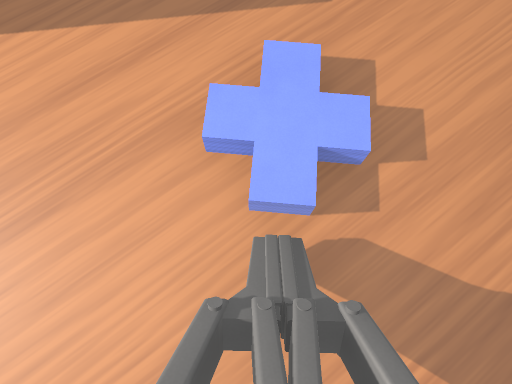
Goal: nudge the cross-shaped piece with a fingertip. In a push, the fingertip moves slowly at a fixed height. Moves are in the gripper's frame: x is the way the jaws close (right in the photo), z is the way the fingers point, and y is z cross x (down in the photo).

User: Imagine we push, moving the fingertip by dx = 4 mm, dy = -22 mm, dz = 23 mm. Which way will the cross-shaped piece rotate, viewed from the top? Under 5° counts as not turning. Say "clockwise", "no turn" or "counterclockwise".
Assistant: no turn
